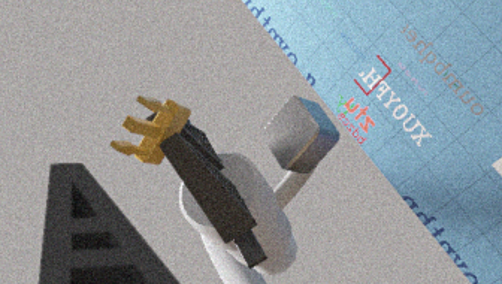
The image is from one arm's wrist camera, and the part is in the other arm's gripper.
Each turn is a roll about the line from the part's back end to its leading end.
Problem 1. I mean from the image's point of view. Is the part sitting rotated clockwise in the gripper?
No

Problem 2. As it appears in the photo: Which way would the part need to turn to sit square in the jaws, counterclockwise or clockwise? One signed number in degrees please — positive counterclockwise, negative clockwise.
-20

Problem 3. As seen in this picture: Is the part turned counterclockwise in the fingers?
Yes

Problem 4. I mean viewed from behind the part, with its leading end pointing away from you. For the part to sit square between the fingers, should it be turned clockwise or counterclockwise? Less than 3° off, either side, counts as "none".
Counterclockwise
